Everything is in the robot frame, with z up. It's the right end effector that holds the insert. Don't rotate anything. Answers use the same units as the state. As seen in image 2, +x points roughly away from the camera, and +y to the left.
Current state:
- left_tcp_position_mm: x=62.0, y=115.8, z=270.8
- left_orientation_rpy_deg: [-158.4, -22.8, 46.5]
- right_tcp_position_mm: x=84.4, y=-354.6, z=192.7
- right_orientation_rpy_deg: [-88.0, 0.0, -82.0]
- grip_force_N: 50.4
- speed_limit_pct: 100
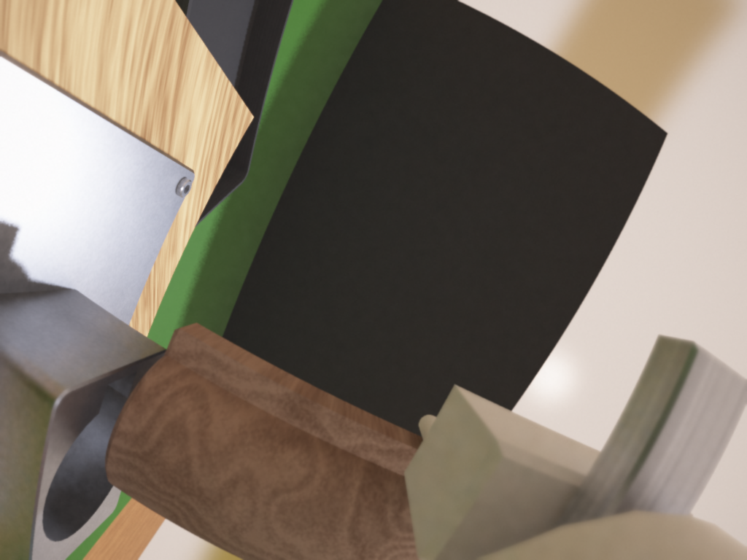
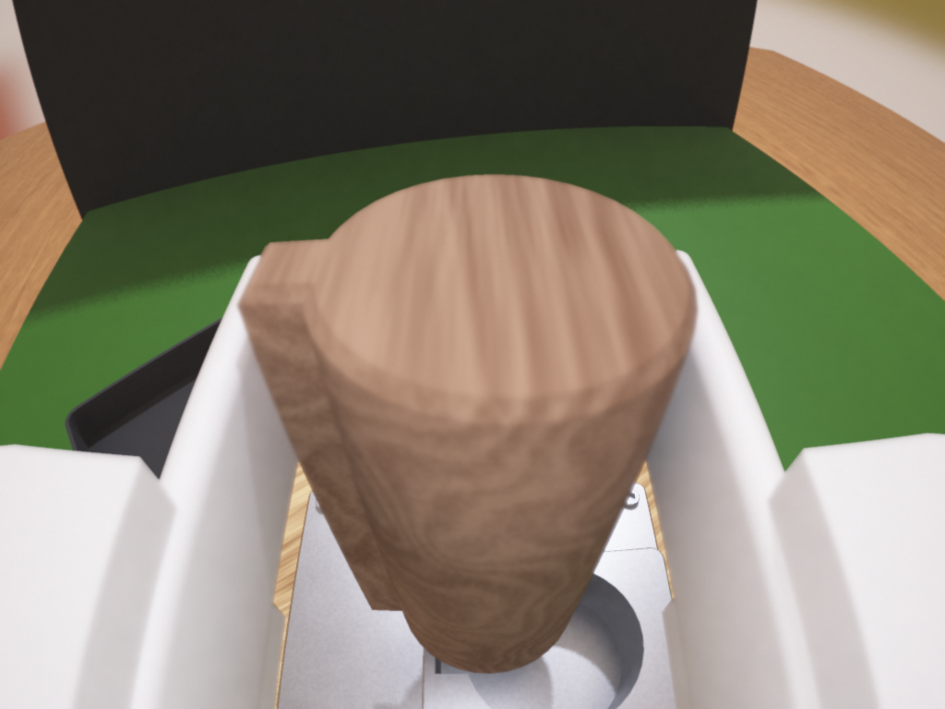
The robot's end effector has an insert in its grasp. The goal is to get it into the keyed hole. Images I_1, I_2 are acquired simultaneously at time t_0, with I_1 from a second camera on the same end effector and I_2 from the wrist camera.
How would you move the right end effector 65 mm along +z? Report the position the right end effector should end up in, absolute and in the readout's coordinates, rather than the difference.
x=84.4, y=-354.6, z=257.7
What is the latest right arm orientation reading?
[-88.0, 0.0, -82.0]
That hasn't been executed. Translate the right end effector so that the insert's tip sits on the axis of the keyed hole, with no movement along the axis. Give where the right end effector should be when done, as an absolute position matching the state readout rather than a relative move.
x=76.5, y=-367.7, z=192.7
